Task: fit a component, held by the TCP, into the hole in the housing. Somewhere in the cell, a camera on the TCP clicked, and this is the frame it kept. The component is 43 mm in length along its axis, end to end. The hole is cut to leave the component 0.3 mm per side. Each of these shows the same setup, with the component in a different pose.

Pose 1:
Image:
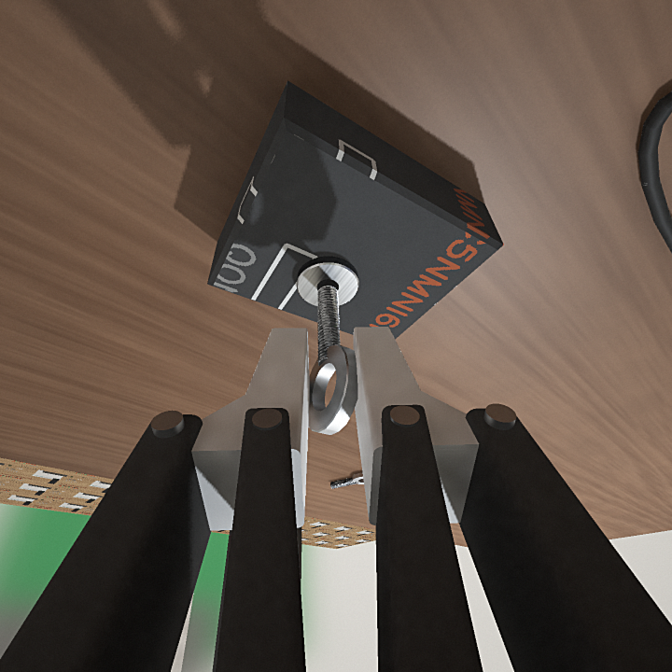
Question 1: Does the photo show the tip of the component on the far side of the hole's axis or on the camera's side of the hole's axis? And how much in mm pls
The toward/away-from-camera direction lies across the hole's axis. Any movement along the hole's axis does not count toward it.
0.0 mm

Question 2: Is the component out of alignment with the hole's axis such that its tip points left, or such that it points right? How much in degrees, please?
0°

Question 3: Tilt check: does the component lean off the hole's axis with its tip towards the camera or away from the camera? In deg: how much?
0°
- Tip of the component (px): (327, 292)
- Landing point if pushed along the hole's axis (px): (327, 287)
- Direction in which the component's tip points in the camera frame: [-0.03, -0.79, 0.61]
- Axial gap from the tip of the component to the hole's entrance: 2.0 mm

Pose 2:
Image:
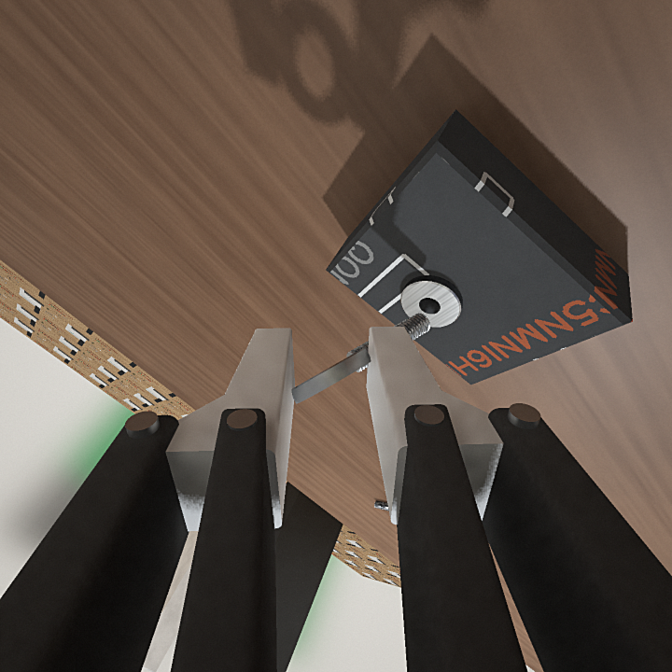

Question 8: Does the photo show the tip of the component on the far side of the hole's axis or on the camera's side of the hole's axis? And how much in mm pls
3.3 mm to the camera's side

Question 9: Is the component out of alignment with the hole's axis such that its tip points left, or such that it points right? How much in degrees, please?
30° right

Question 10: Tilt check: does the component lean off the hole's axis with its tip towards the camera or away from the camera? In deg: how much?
1° away
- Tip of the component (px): (422, 322)
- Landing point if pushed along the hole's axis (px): (431, 298)
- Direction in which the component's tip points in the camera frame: [0.80, -0.42, 0.43]
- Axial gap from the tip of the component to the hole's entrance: 10.3 mm

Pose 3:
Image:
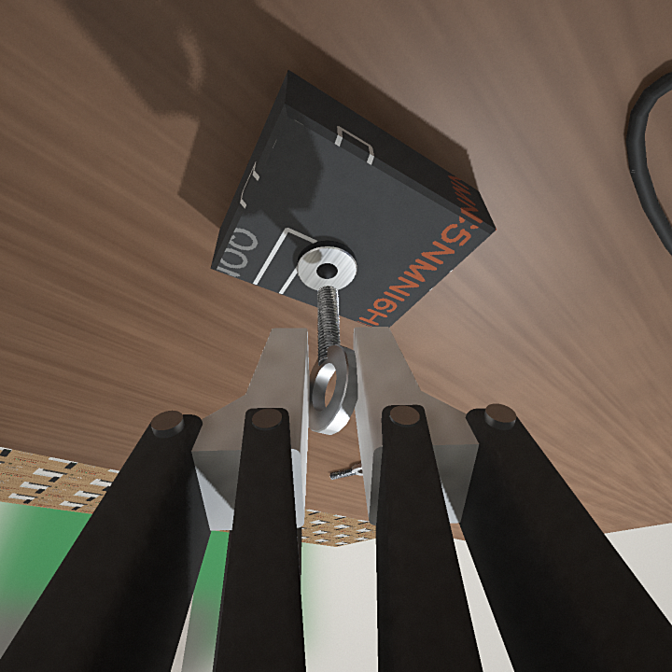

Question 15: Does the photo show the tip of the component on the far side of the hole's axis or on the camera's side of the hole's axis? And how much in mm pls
0.1 mm to the far side

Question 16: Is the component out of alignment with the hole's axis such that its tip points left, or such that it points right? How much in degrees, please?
0°

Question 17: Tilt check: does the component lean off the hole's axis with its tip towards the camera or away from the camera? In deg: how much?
0°
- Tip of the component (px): (327, 292)
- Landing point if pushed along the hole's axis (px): (327, 271)
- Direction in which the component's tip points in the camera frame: [-0.03, -0.79, 0.61]
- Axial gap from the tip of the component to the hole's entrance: 8.8 mm

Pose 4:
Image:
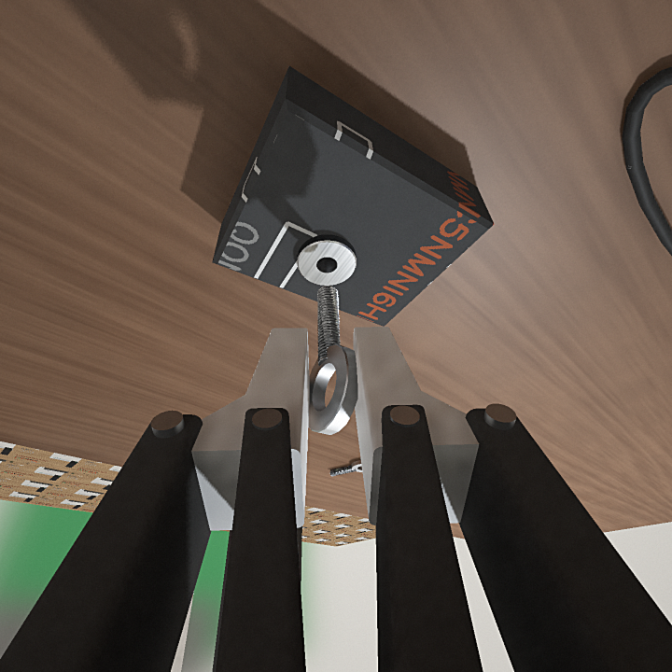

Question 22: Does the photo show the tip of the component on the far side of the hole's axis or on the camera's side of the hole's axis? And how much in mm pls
0.0 mm

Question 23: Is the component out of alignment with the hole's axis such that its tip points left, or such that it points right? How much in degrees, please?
0°

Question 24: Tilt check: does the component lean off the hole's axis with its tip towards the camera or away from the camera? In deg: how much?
0°
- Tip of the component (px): (327, 292)
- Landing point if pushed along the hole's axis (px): (327, 265)
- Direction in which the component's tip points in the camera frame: [-0.03, -0.79, 0.61]
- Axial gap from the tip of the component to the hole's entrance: 11.6 mm

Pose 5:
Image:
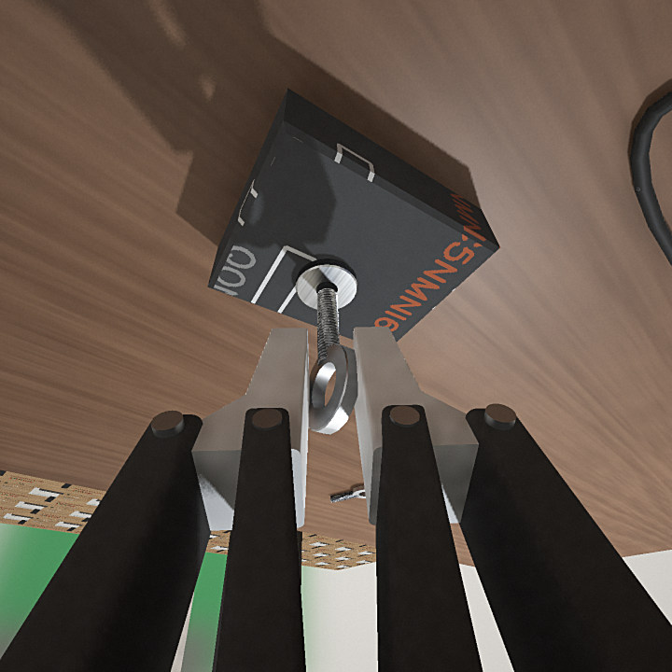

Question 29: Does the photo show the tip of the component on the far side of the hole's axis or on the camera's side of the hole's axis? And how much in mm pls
0.0 mm

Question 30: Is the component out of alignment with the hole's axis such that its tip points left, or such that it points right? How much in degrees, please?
0°

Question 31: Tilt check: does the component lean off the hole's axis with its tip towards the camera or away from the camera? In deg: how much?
0°
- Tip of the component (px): (327, 295)
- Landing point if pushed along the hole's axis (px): (326, 289)
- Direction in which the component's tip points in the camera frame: [-0.04, -0.76, 0.65]
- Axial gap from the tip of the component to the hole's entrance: 2.3 mm

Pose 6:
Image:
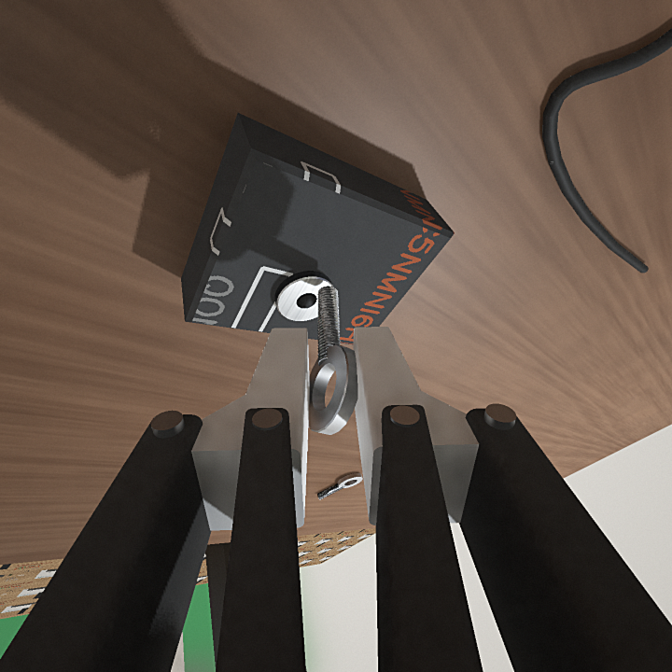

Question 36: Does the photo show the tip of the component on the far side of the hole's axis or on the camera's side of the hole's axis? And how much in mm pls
4.1 mm to the camera's side

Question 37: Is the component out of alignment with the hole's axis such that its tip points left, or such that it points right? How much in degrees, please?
15° right
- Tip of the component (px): (327, 292)
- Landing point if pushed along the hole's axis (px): (324, 283)
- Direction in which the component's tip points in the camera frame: [-0.03, -0.79, 0.61]
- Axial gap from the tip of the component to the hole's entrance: 3.8 mm

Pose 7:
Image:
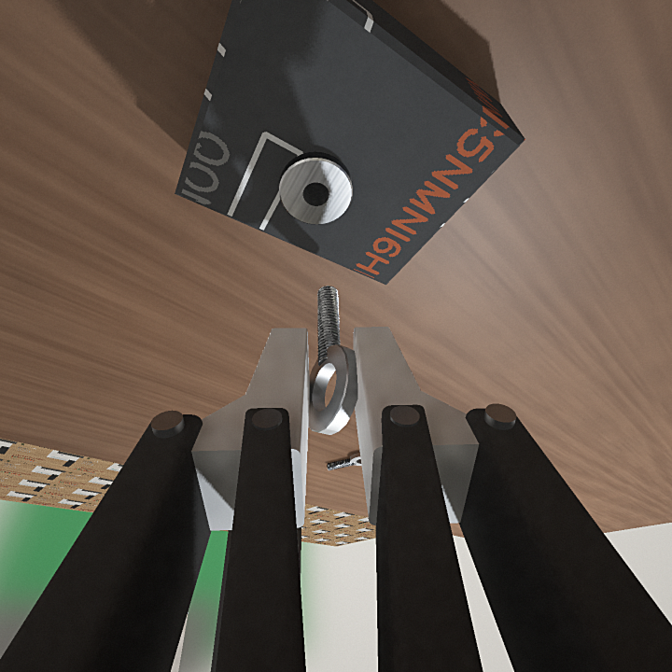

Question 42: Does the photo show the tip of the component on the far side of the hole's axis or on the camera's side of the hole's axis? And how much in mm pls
26.5 mm to the far side

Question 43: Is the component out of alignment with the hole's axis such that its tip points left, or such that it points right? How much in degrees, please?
0°

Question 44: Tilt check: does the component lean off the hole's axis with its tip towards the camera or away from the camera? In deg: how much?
0°
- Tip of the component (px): (327, 292)
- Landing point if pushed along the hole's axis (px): (327, 273)
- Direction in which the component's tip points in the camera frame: [-0.03, -0.79, 0.61]
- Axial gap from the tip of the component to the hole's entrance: 8.0 mm

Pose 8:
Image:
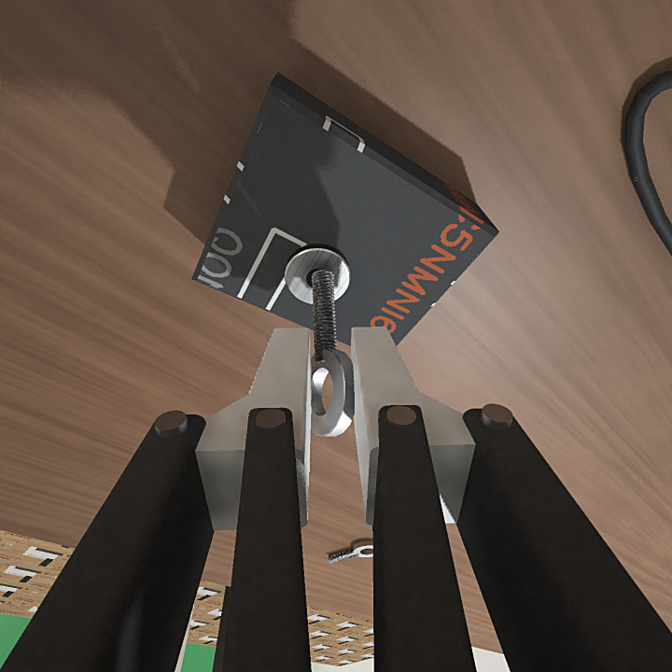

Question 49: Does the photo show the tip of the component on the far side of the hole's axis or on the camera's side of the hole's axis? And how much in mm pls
2.3 mm to the camera's side

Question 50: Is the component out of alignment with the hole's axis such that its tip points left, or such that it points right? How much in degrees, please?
1° left

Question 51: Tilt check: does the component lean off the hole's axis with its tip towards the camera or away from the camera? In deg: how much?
32° towards
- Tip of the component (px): (322, 274)
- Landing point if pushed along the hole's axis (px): (322, 271)
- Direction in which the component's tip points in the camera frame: [-0.04, -0.95, 0.30]
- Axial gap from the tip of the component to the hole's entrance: 1.6 mm
